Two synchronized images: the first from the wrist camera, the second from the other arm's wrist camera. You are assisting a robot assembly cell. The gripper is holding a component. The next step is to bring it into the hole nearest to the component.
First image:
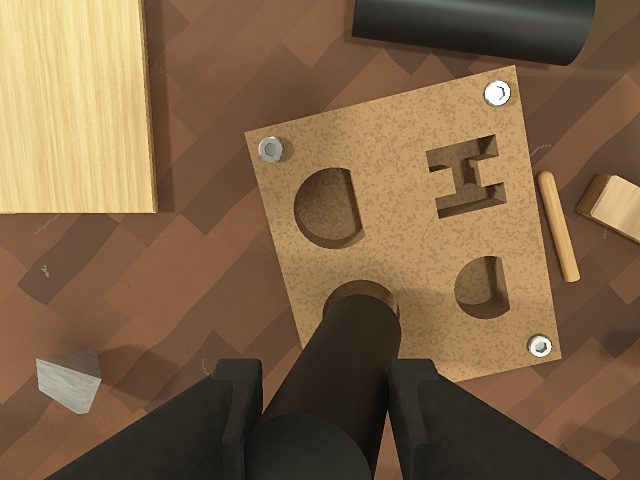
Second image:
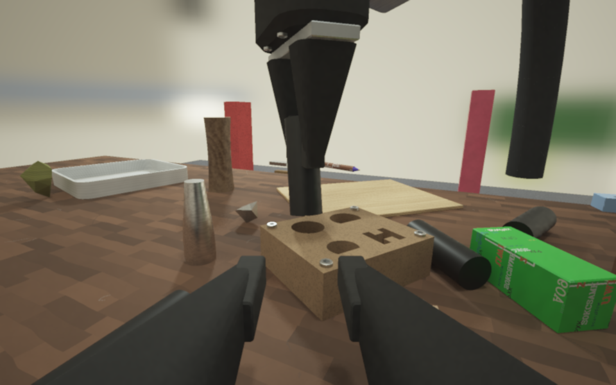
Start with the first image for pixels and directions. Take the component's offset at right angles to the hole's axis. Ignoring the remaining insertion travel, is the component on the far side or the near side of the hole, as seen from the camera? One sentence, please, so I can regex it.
It is on the far side.
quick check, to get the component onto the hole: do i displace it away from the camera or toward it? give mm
toward the camera, 0.8 mm
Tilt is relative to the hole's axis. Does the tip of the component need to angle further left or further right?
Further left
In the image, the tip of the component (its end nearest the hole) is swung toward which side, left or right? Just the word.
right
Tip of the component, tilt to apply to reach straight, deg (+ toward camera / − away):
3°
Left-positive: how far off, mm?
0.6 mm
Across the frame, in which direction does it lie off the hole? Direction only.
left
